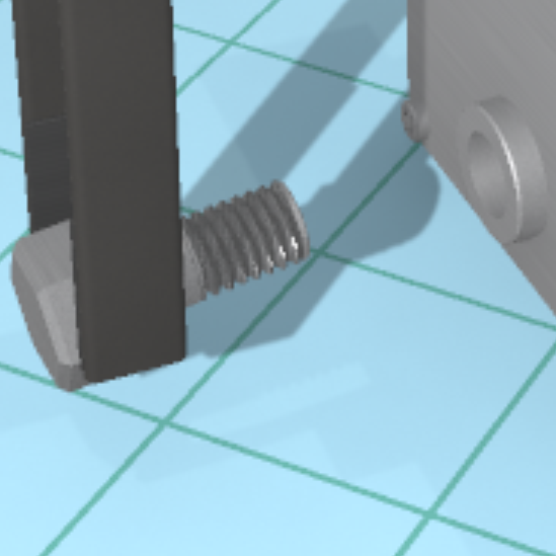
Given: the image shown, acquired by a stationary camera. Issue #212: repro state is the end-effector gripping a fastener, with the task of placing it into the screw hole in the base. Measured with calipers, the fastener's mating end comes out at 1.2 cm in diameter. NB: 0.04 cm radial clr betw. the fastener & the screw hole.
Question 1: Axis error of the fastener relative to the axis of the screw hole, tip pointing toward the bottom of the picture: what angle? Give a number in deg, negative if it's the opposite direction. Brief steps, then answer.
Tip at (293, 219)
30 mm back along its center line: (81, 301)
If it were straight, that would be at (77, 283)
The difference has a component of 18.3 px toward the bottom of the picture
At about 7.64 px/mm, that's 18.3 / 7.64 = 2.4 mm
Its rear end leans asin(2.4 / 30) = 5° that way, so its tip points toward the top of the picture
=> -5

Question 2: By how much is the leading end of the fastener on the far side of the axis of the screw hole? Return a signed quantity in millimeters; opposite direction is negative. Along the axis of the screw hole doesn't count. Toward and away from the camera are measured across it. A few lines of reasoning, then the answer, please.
Tip at (293, 219), screw hole at (487, 174)
Gap along the axis ≈ 29.7 mm
Pushed straight in, it lands at (491, 160)
Its miss has a component of 8.6 px to the near side
Scale that way ≈ 2.45 px/mm
Offset = 8.6 / 2.45 = 3.5 mm
=> -3.5

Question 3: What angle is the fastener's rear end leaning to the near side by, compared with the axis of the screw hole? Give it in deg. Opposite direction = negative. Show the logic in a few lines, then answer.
Tip at (293, 219)
30 mm back along its center line: (81, 301)
If it were straight, that would be at (77, 283)
The difference has a component of 1.9 px to the far side
At about 1.6 px/mm, that's 1.9 / 1.6 = 1.2 mm
Its rear end leans asin(1.2 / 30) = 2° that way, so its tip points to the near side
=> -2

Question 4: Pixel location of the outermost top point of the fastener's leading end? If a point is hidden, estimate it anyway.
(278, 179)

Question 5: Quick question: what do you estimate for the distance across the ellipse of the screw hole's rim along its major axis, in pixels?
90

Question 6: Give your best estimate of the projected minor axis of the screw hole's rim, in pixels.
31

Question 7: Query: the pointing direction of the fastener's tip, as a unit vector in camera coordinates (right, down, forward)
[0.85, -0.31, 0.44]
